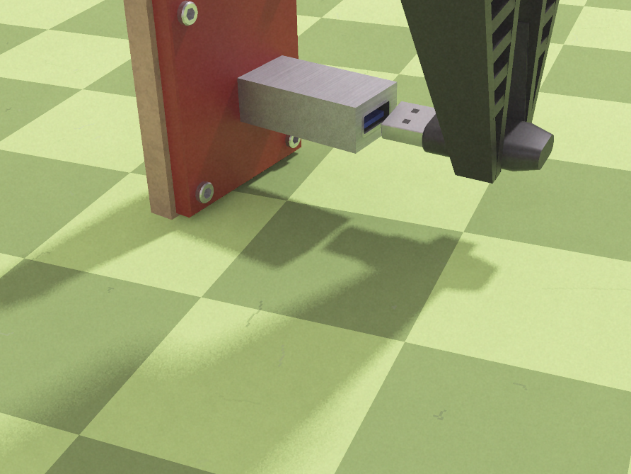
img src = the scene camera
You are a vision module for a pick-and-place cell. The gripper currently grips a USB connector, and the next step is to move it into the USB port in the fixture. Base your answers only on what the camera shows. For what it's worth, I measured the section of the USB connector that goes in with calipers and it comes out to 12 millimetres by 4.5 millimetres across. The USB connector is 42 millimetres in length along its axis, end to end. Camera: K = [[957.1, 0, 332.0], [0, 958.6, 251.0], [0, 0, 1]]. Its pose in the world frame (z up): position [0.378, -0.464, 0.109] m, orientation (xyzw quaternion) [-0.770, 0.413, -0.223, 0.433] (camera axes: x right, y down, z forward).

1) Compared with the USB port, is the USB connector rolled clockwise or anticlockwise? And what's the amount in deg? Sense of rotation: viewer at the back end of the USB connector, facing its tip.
9° anticlockwise

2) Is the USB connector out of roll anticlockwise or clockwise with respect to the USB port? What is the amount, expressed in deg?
9° anticlockwise

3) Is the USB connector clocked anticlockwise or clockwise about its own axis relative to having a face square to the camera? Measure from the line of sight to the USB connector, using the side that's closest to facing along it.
Anticlockwise

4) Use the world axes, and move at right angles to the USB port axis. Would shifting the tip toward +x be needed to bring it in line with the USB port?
No

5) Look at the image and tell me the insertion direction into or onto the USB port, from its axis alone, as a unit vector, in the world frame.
[0.00, 1.00, 0.00]

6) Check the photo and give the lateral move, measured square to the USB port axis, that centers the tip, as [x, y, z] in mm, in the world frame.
[-3.6, 0.0, 1.4]

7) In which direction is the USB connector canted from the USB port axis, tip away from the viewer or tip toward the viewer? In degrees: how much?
4° toward

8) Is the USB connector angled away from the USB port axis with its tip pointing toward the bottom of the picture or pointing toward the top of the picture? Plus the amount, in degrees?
2° down

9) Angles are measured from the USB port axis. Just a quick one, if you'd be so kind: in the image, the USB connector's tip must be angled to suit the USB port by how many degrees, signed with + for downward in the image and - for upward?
-2°

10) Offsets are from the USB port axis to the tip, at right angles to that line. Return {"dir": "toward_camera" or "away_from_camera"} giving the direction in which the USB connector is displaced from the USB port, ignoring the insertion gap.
{"dir": "away_from_camera"}

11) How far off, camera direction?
4 mm too far from the camera.

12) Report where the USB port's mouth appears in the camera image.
(376, 117)

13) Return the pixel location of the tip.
(391, 119)

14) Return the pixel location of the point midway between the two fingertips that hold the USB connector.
(493, 150)

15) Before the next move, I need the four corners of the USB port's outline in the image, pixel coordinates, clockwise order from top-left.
(363, 116), (389, 100), (389, 117), (363, 134)

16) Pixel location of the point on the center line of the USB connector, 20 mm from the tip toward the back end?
(463, 134)

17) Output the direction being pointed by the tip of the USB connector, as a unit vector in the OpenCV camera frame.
[-0.87, -0.25, 0.42]

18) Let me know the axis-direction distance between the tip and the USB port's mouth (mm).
2

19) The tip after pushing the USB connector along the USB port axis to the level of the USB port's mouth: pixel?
(383, 117)
